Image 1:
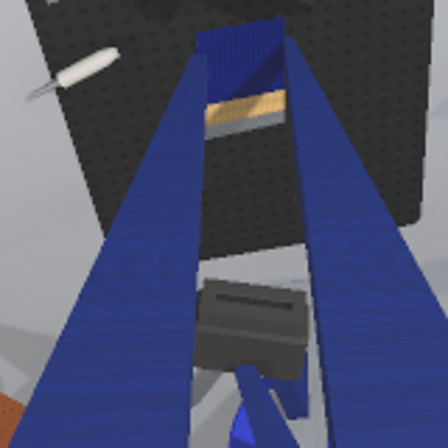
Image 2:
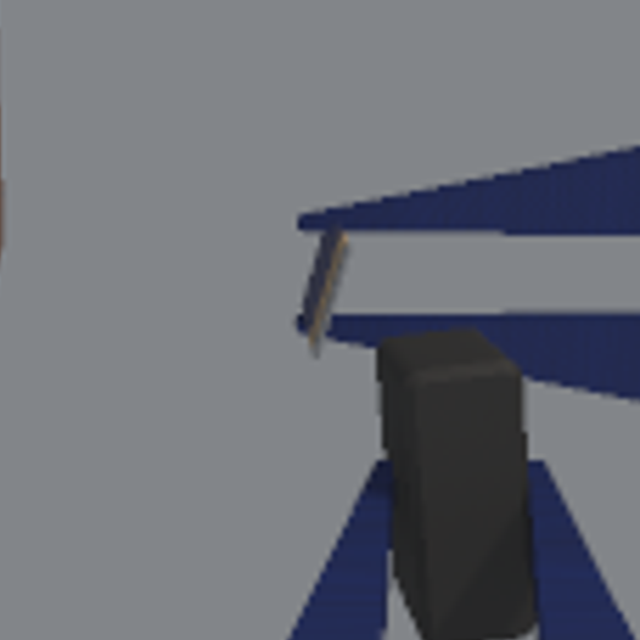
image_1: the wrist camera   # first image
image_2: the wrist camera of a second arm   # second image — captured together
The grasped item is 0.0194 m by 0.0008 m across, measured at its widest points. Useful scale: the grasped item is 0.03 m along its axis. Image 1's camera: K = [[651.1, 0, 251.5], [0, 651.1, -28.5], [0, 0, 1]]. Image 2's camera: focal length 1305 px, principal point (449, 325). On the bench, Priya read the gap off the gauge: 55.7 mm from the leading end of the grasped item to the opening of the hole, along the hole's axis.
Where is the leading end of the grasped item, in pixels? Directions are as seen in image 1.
(244, 129)
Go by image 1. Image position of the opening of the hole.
(253, 300)
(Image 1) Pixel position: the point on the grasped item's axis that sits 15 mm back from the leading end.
(242, 80)
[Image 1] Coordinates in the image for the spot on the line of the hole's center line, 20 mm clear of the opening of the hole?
(261, 250)
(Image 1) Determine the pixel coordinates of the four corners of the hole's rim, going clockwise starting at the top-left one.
(216, 292), (291, 302), (291, 309), (215, 299)
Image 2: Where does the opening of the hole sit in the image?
(428, 446)
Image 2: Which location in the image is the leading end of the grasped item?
(332, 305)
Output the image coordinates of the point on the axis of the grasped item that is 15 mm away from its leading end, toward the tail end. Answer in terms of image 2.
(324, 279)
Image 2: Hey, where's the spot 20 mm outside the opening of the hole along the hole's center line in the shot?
(399, 404)
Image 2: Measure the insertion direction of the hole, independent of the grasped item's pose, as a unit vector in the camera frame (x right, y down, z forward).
[0.21, 0.20, -0.96]
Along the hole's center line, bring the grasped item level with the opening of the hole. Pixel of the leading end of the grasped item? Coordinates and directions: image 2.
(391, 390)
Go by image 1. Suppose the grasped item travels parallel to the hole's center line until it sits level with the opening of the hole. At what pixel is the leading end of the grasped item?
(227, 283)
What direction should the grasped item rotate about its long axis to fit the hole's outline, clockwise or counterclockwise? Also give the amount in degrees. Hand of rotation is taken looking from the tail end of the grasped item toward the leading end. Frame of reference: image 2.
21° clockwise
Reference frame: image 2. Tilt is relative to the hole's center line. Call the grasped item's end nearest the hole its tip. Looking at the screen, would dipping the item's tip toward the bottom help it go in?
No
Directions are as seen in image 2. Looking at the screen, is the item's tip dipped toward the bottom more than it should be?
Yes
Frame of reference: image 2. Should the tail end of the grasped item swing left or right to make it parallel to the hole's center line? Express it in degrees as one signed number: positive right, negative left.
-2
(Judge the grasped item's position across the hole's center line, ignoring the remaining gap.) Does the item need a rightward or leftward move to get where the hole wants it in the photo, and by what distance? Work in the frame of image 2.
Rightward, 4.6 mm
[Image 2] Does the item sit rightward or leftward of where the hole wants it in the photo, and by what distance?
Leftward, 4.6 mm
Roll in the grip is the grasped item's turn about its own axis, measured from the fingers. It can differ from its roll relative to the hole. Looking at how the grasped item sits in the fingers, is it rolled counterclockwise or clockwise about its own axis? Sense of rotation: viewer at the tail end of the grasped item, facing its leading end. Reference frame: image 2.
Counterclockwise
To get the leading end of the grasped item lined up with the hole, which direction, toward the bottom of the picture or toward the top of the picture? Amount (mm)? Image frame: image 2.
7.4 mm down
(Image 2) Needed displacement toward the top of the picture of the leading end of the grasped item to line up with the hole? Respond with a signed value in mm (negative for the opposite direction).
-7.4
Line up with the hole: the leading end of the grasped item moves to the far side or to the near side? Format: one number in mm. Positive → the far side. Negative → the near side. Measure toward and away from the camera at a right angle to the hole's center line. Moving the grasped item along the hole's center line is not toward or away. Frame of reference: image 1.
-3.9
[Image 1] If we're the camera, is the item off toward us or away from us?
away from us
